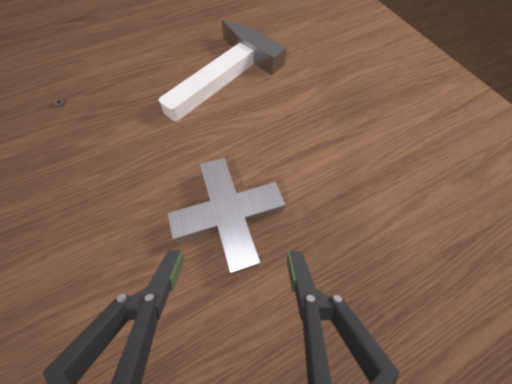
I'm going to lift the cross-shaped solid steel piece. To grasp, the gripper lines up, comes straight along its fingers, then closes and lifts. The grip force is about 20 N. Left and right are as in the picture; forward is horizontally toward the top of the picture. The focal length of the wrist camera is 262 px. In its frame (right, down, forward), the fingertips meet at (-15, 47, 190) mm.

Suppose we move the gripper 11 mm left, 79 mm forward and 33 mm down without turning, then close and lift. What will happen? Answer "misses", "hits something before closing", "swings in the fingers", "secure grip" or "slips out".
misses
